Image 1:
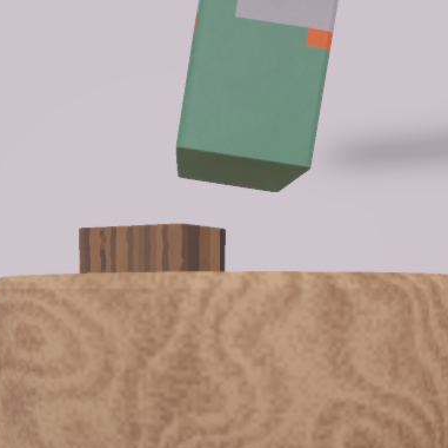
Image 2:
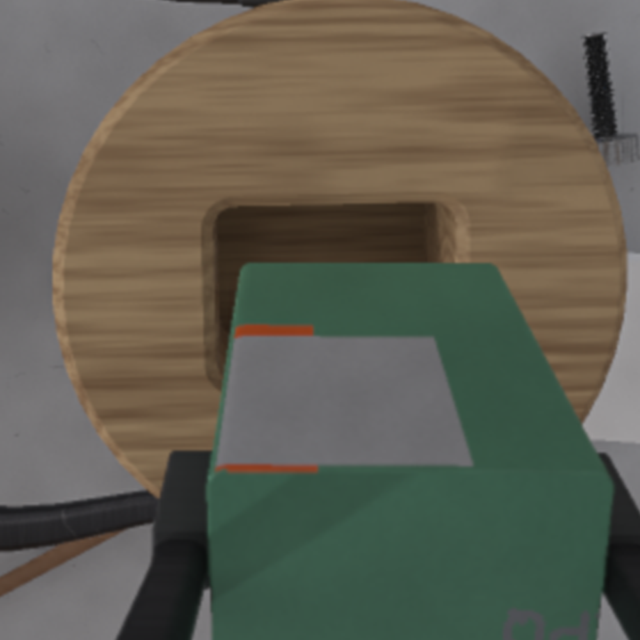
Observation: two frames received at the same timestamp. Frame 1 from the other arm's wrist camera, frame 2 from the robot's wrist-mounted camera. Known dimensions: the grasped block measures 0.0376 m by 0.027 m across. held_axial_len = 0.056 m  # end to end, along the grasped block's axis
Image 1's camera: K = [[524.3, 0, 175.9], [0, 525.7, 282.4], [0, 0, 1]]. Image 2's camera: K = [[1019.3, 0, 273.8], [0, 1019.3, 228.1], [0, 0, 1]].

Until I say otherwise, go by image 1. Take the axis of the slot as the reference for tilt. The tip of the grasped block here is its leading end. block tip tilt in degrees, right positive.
-9
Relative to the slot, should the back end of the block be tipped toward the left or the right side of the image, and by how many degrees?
Toward the left side, 9 degrees
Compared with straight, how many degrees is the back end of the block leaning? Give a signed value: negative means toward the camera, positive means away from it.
-2°
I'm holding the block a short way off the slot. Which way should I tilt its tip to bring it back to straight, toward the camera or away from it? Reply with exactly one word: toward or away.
toward
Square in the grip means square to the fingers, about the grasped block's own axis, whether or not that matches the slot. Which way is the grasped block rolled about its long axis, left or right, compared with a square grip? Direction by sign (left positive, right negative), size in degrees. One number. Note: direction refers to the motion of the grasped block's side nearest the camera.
0
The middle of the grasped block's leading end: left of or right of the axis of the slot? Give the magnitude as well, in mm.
2.2 mm right
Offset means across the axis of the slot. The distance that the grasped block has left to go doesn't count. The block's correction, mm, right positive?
-2.2 mm
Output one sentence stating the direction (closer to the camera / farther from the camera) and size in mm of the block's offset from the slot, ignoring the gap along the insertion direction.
The block is 2.6 mm farther from the camera.
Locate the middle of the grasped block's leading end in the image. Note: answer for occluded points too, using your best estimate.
(234, 173)
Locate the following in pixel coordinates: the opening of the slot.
(225, 278)
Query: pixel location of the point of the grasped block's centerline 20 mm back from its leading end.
(248, 86)
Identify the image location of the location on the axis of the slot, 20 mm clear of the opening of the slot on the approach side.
(224, 189)
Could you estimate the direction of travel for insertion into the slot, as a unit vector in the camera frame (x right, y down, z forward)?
[0.00, 1.00, -0.01]
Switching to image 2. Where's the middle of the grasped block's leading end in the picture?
(367, 347)
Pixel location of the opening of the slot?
(336, 295)
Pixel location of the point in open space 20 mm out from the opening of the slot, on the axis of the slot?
(348, 325)
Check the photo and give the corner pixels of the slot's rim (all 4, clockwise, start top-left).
(211, 208), (458, 203), (456, 380), (216, 386)
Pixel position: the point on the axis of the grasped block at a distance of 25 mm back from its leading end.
(380, 431)
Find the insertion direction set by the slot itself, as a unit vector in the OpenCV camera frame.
[-0.03, -0.16, 0.99]
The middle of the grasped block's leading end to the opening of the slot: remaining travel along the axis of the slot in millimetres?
24.2 mm
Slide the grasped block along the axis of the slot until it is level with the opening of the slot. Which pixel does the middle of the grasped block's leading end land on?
(350, 309)
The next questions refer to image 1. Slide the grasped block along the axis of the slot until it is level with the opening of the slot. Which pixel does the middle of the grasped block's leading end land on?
(234, 278)
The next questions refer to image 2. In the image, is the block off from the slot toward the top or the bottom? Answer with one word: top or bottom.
bottom
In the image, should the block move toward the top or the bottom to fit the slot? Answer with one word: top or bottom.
top
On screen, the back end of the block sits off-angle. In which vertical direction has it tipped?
Down
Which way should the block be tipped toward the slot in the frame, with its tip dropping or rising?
dropping
